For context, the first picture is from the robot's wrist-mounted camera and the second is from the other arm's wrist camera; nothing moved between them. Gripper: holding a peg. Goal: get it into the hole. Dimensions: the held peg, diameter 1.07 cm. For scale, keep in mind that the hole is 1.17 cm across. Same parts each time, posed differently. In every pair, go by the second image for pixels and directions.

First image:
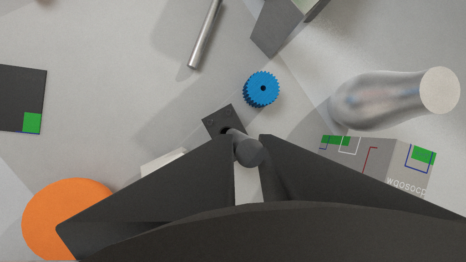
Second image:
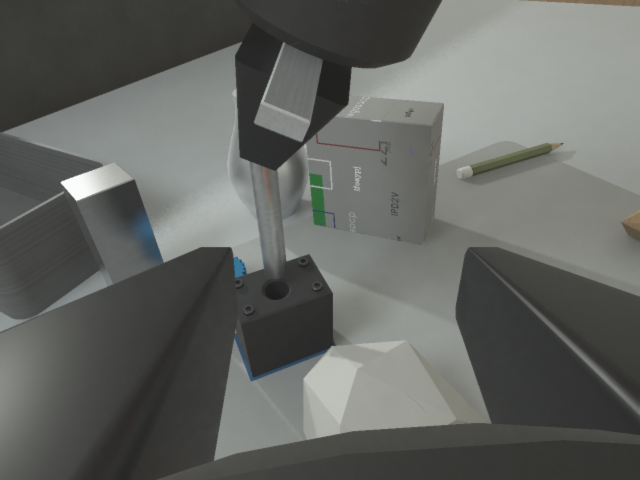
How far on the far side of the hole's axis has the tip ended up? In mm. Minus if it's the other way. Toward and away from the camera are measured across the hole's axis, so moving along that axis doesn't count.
4.4
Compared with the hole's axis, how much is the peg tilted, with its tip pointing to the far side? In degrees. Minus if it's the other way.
-4
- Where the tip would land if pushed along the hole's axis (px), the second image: [277, 281]

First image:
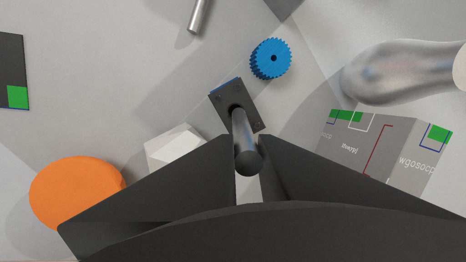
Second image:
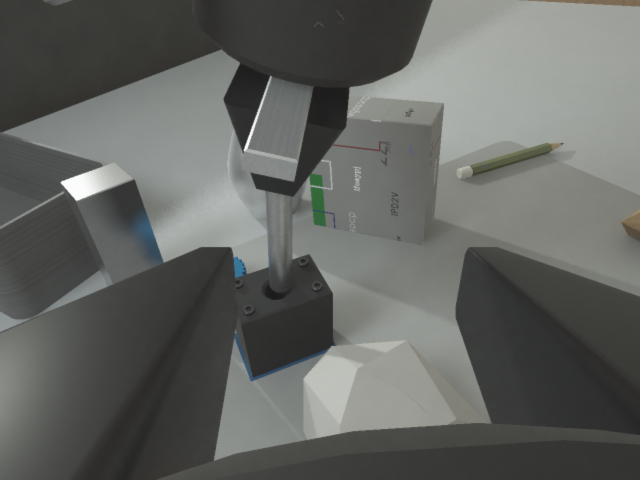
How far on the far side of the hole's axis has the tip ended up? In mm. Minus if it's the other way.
1.9
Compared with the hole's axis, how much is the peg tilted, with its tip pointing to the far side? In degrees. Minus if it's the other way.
2
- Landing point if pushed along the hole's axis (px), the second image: [281, 284]

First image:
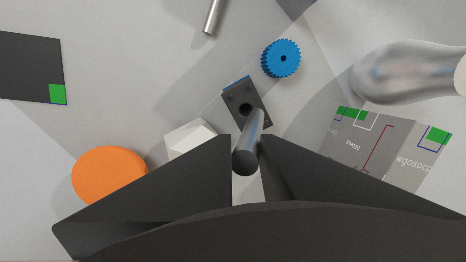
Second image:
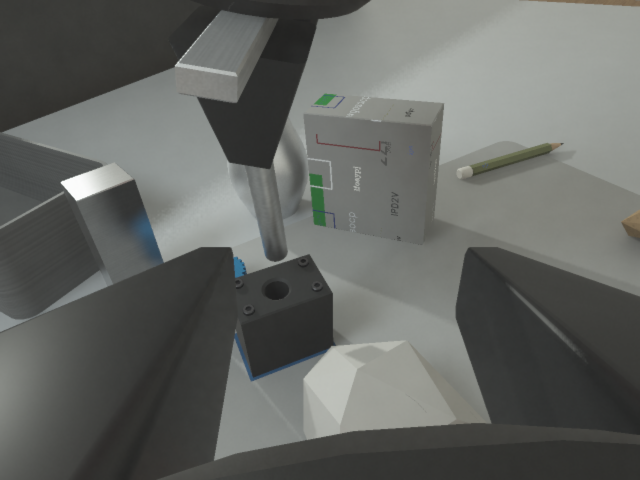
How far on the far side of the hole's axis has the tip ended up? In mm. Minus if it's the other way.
7.8
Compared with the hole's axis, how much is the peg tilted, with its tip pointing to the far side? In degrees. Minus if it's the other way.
9
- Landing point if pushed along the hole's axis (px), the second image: [279, 275]
